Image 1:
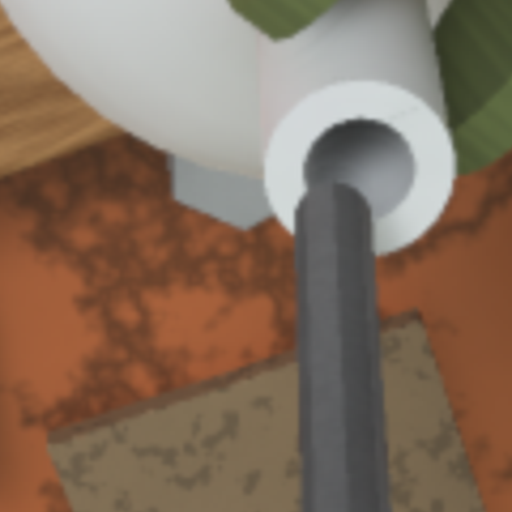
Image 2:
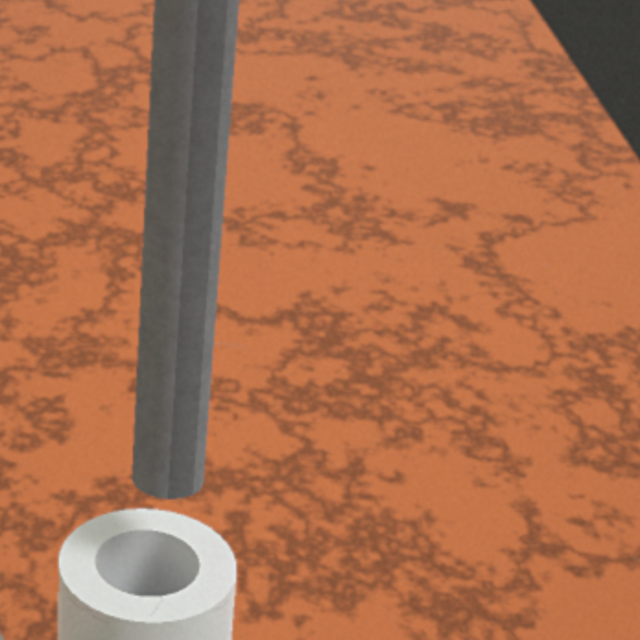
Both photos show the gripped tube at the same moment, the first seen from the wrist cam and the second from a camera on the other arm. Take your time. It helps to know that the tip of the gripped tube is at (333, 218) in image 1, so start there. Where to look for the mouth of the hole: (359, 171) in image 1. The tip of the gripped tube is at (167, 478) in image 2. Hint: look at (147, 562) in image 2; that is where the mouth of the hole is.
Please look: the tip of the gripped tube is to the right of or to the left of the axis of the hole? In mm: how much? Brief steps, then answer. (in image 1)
Leading end at (333, 218), hole at (359, 171)
Gap along the axis ≈ 5.5 mm
Pushed straight in, it lands at (329, 177)
Its miss has a component of 30.8 px to the left
Scale that way ≈ 16.71 px/mm
Offset = 30.8 / 16.71 = 1.8 mm
=> 1.8 mm left
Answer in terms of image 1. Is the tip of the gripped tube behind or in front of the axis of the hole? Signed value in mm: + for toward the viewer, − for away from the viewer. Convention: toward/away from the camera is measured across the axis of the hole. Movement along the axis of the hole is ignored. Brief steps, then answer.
Image 1: leading end at (333, 218), hole at (359, 171)
Image 2: leading end at (167, 478), hole at (147, 562)
Let g be the gap along the axis, d the offset away from image 1's camera, and s the offset to the right in image 1
s ≈ -1.8 mm
In image 1 it looks 2.5 mm out along the axis: 0.43 g + 0.9 d + 0.01 s = 2.5
In image 2 it looks 5.3 mm out along the axis: 0.78 g + 0.4 d - 0.48 s = 5.3
Solving: g = 5.6 mm, d = 0.1 mm
=> -0.1
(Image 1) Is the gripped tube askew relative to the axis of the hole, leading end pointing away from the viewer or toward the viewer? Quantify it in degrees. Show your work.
If it were straight, the gripped tube would be seen about 26° from end-on
It's seen about 26° from end-on
Its rear end leans 26 - 26 = 0°
=> 0°
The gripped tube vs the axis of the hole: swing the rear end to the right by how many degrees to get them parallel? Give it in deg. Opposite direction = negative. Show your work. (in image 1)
Leading end at (333, 218)
20 mm back along its center line: (340, 388)
If it were straight, that would be at (349, 385)
The difference has a component of 9.2 px to the left
At about 18.75 px/mm, that's 9.2 / 18.75 = 0.5 mm
Its rear end leans asin(0.5 / 20) = 1° that way, so its leading end points to the right
=> 1
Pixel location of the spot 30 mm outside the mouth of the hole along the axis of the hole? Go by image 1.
(388, 421)
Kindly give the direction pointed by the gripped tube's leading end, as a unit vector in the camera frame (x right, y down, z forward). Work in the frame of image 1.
[0.00, -0.63, 0.78]
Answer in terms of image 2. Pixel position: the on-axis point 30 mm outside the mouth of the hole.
(165, 118)
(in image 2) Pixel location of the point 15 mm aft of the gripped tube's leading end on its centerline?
(180, 262)
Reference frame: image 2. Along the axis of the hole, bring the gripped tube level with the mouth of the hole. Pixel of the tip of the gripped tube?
(164, 548)
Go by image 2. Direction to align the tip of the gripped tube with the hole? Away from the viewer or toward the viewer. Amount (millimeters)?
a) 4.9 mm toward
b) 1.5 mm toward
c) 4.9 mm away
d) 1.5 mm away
b
